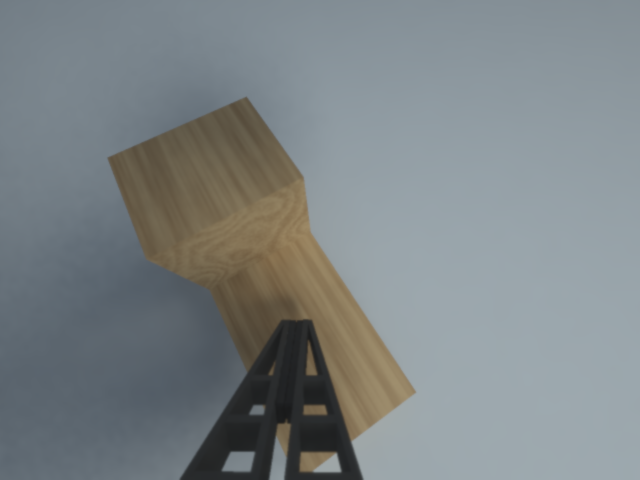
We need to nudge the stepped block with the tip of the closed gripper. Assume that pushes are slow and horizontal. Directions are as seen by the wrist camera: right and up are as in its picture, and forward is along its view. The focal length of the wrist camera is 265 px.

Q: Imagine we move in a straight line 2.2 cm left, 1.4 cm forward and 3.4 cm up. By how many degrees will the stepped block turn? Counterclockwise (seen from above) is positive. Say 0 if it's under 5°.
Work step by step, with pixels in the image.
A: The push goes from (297, 327) to (247, 234).
In the image, it goes mostly up.
The center of mass is at (253, 247). Projected to the push's height, it's at (251, 243).
The push's line passes through the center of mass.
Pushing up, through the center of mass, slides it with almost no turn.
Answer: 0
